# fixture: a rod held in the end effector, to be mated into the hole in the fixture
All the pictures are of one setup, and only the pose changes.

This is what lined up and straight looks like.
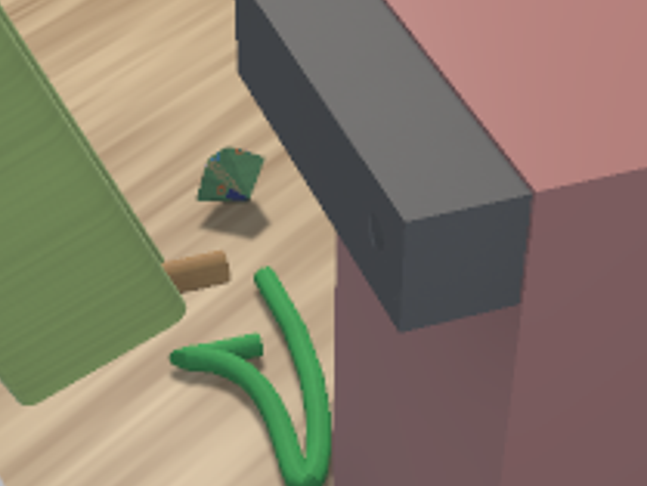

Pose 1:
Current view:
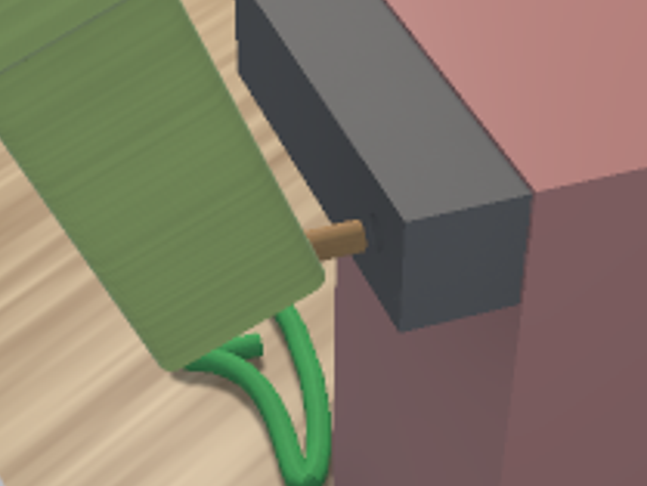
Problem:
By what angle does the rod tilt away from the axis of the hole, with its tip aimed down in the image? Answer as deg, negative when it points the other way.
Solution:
0.1
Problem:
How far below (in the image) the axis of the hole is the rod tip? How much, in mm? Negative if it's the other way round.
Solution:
-0.1
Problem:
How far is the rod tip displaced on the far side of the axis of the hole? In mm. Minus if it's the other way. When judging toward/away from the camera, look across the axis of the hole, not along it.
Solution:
-0.1
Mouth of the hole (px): [375, 233]
